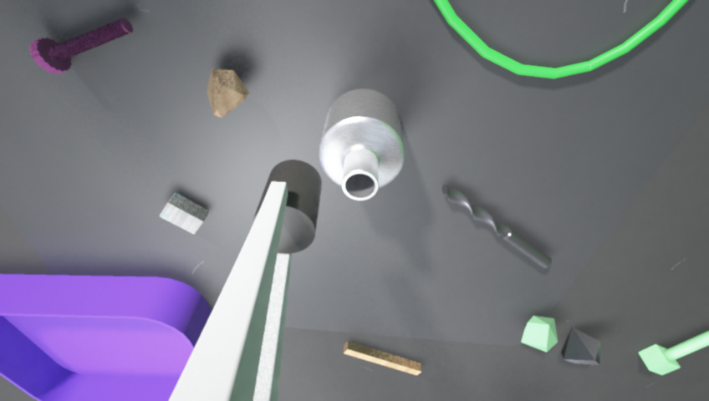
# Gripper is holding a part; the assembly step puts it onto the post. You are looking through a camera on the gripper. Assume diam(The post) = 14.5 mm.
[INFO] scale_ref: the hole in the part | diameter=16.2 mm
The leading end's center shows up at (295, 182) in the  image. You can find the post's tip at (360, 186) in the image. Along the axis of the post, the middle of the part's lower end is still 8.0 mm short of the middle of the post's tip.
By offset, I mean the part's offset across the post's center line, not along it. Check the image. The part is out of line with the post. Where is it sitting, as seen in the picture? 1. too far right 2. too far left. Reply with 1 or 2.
2

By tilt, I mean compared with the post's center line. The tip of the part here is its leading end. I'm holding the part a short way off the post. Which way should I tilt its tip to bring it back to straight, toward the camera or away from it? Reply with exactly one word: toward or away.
toward

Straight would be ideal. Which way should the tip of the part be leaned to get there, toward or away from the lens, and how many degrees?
Toward the lens, 2°

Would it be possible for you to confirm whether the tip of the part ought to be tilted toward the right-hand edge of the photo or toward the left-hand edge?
It ought to be tilted toward the right-hand edge.

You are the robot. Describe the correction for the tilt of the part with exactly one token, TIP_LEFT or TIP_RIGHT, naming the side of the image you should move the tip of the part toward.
TIP_RIGHT

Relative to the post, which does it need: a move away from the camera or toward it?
away

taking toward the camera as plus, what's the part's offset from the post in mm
+2.5 mm

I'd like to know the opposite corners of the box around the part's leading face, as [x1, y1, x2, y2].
[269, 159, 321, 202]

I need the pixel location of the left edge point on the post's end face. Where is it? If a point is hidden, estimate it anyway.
(341, 182)

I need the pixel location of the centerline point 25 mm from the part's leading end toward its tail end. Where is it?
(284, 227)

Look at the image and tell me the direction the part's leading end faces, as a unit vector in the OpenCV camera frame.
[0.00, -0.60, 0.80]

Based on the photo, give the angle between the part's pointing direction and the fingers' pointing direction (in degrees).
7 degrees

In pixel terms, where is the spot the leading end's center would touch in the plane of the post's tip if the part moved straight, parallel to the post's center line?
(299, 169)
